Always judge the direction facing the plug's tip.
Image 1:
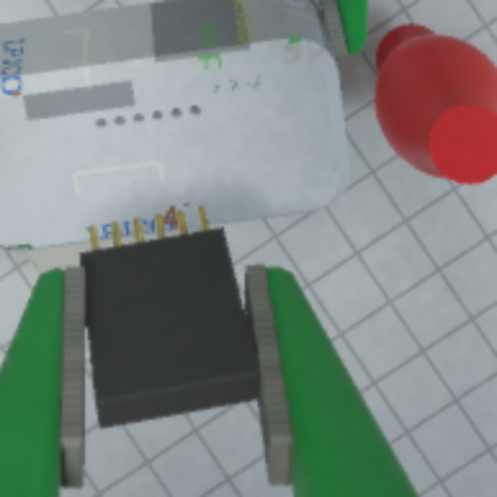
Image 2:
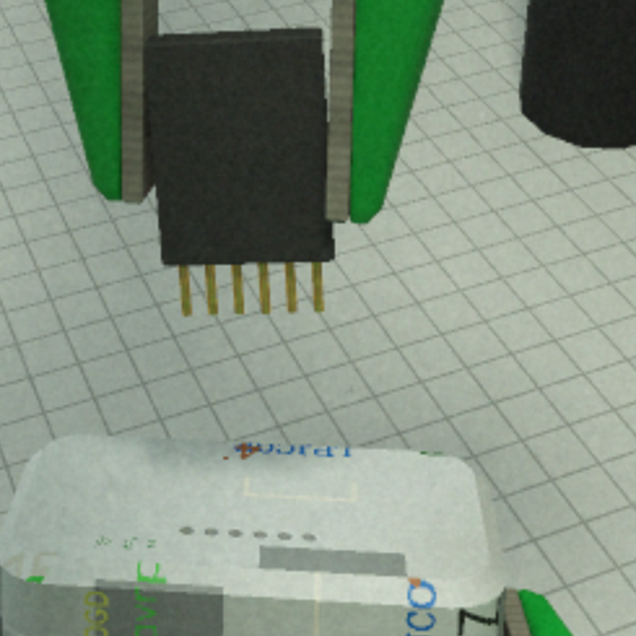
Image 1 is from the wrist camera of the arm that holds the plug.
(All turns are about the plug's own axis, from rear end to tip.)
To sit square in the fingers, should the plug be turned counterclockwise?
Yes
